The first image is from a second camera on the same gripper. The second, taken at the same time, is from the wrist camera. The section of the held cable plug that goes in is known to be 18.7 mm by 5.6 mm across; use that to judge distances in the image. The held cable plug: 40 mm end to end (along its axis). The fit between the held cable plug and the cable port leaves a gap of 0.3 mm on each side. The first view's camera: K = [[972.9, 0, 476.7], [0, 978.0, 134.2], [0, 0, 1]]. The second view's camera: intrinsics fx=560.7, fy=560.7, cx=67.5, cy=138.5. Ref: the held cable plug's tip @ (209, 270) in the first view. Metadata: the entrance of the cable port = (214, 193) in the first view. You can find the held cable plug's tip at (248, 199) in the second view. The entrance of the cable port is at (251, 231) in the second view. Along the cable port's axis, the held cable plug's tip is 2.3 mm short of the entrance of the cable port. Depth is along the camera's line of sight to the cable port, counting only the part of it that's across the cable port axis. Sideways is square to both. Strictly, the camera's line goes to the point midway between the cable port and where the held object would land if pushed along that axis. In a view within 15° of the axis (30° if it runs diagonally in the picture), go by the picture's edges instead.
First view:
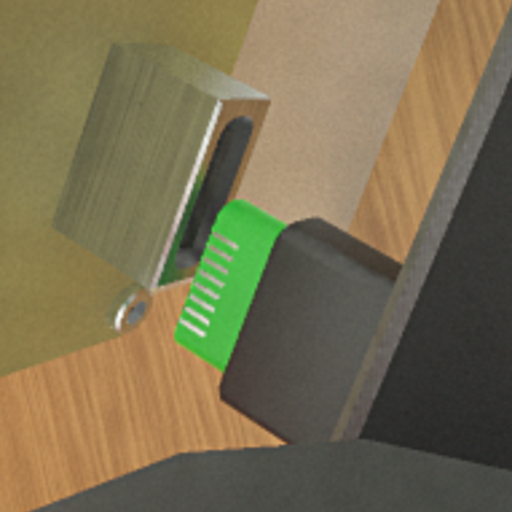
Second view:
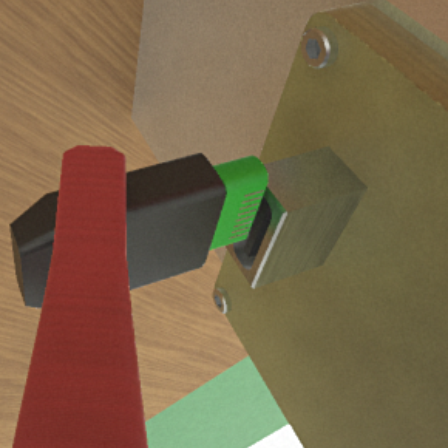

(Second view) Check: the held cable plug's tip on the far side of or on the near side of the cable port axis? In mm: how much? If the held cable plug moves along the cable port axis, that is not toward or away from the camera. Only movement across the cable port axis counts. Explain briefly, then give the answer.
The second view: tip at (248, 199), cable port at (251, 231)
The first view: tip at (209, 270), cable port at (214, 193)
Let g be the gap along the axis, d the offset away from the second view's camera, and s the offset downward in the second view
s ≈ -5.4 mm
In the second view it looks -1.5 mm out along the axis: 0.88 g + 0.47 d + 0.01 s = -1.5
In the first view it looks 7.9 mm across the axis (down is positive): -0.99 d - 0.13 s = 7.9
Solving: g = 2.2 mm, d = -7.3 mm
Final answer: 7.3 mm to the near side

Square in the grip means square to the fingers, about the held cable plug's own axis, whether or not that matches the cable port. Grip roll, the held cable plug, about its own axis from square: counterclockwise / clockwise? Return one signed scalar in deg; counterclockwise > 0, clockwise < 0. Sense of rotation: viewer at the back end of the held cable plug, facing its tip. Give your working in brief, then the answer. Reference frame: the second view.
Across its tip, its midline runs from (239, 186) to (257, 211)
Square in the fingers, that would run from (239, 186) to (257, 211)
So it's rolled about 0°
Final answer: 0
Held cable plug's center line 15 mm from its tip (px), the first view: (312, 333)
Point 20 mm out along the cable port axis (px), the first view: (356, 275)
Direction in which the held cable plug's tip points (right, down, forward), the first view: [-0.85, -0.42, 0.31]
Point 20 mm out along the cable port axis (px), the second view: (149, 263)
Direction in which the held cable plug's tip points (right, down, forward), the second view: [0.95, -0.23, 0.23]
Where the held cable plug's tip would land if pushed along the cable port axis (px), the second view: (260, 195)
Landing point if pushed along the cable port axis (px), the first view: (194, 261)

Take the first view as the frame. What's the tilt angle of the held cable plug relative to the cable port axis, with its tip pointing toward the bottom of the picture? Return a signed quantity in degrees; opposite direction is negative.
0
